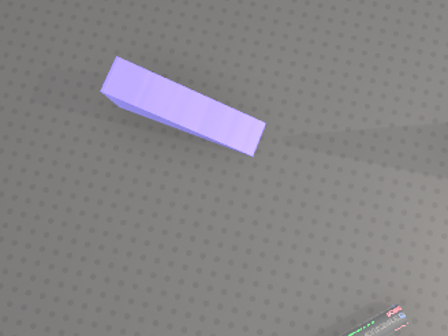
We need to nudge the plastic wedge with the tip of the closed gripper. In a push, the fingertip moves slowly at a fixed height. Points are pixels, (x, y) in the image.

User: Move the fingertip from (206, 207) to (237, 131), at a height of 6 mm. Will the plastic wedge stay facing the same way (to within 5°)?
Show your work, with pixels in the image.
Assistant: In the image, it goes mostly up.
The center of mass is at (169, 103).
The push's line passes right of the center of mass.
Pushing up, right of the center of mass, turns it counterclockwise.
Answer: No
